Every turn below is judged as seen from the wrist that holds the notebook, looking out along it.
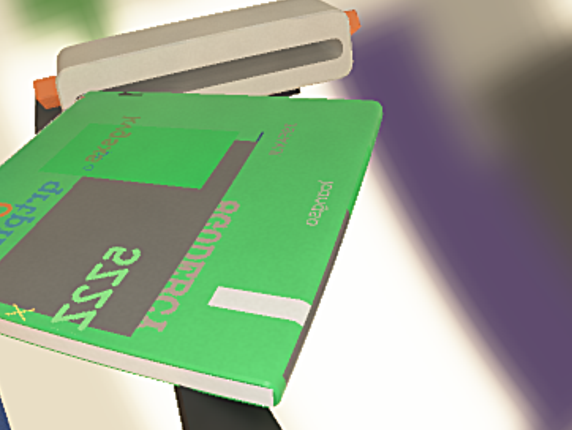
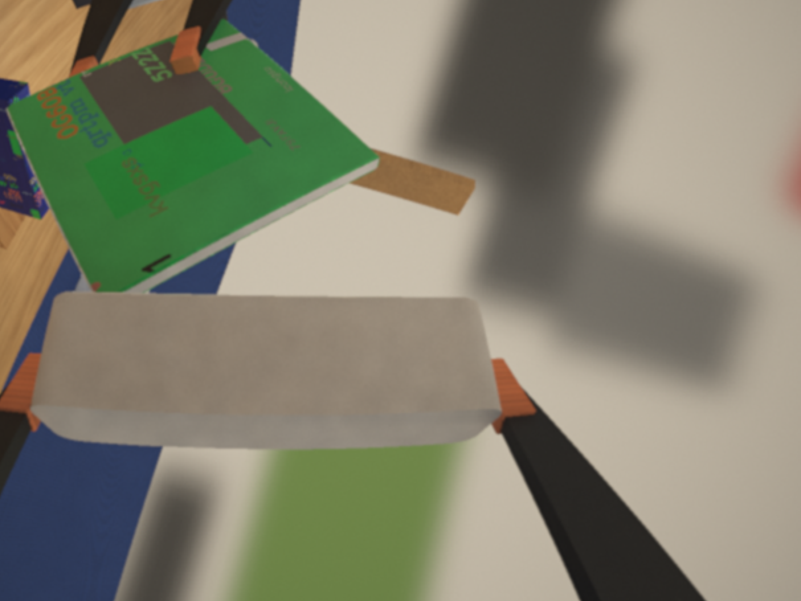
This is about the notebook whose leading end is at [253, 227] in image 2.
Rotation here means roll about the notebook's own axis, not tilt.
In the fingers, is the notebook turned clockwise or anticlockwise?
anticlockwise
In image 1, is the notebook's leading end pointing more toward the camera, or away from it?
away
